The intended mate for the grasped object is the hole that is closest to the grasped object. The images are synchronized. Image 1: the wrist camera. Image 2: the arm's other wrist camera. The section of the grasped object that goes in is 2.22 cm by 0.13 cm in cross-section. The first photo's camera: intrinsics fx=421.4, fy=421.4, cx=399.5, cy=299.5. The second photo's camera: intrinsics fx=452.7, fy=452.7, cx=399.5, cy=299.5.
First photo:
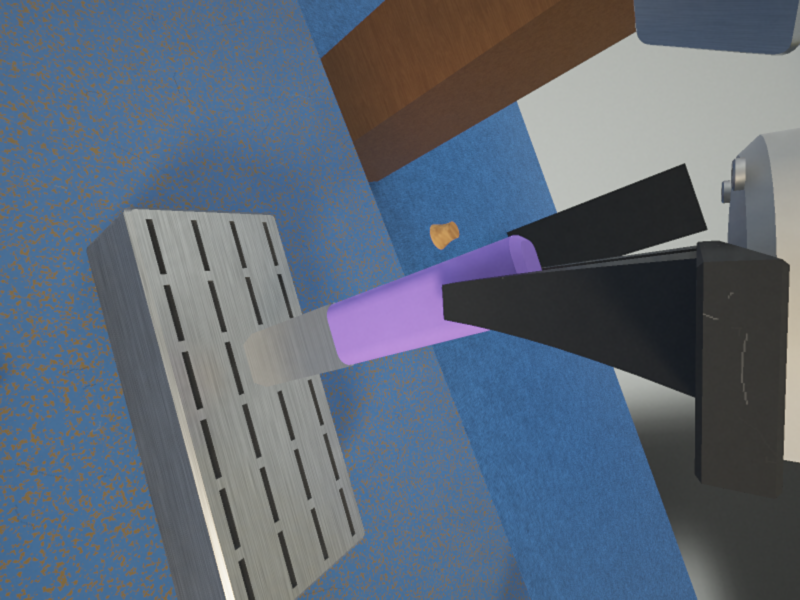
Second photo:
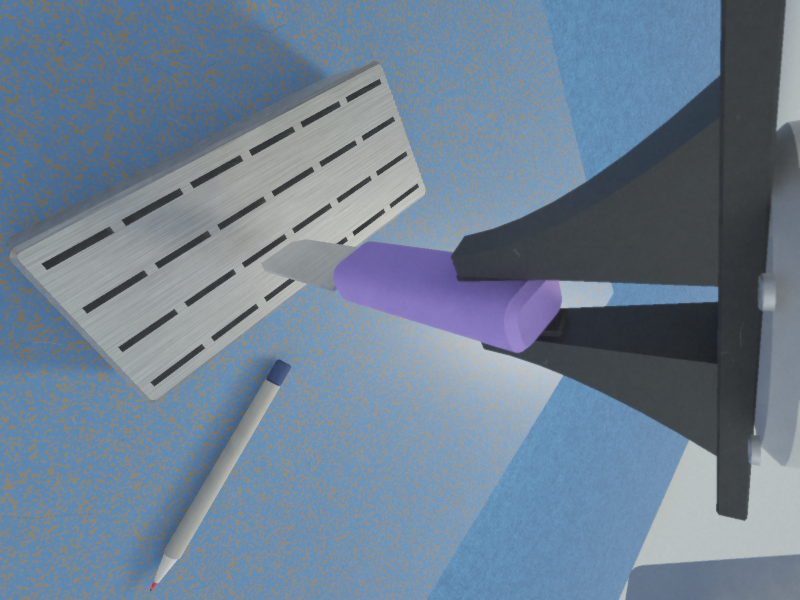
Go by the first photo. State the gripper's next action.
It's lined up and straight, so push it straight in.

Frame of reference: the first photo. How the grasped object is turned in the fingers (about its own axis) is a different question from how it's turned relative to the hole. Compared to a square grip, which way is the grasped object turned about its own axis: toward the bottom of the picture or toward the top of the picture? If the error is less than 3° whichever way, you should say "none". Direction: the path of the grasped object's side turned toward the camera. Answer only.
none

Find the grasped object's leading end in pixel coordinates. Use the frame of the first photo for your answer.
(249, 363)

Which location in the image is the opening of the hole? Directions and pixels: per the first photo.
(234, 368)

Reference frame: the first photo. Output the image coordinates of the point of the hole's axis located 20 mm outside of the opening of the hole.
(261, 359)

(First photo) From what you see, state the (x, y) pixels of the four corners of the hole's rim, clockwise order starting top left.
(224, 342), (229, 341), (244, 393), (239, 395)

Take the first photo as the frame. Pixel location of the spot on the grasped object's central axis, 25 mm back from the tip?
(285, 352)

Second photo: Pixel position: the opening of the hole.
(265, 250)

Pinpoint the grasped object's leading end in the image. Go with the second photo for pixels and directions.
(277, 253)

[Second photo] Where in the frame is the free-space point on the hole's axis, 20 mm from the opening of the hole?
(287, 255)

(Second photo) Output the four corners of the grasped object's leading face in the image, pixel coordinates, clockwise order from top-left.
(261, 263), (291, 242), (292, 243), (262, 264)

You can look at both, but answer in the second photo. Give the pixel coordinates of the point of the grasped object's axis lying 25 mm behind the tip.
(307, 259)

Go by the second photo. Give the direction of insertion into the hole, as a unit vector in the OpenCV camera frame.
[-0.66, -0.18, 0.73]

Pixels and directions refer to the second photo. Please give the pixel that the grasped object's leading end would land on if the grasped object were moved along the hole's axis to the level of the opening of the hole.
(265, 250)

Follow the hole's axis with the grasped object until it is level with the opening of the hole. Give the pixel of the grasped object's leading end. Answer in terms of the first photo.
(234, 368)
